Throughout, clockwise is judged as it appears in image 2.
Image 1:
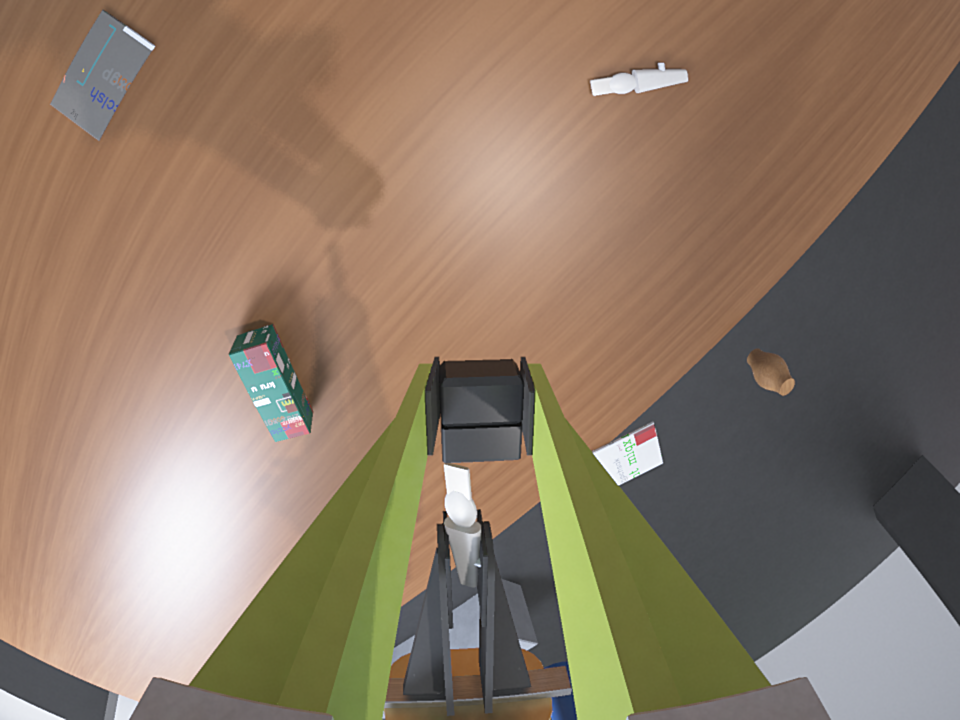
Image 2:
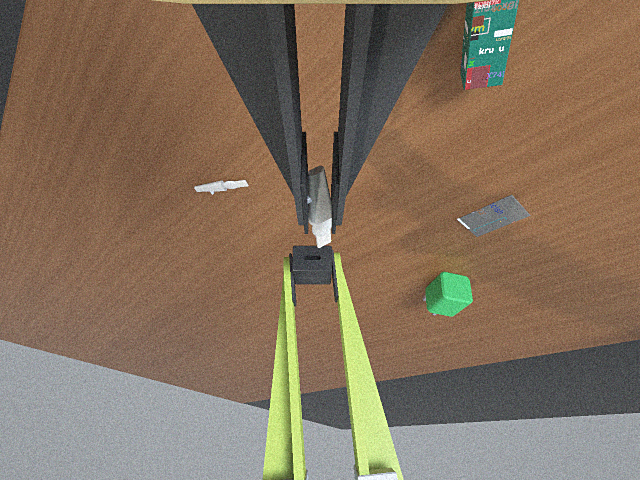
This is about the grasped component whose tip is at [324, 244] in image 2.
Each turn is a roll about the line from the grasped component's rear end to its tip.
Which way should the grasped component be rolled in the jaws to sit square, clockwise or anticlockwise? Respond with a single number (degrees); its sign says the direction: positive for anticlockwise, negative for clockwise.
-29

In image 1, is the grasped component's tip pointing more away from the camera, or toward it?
toward
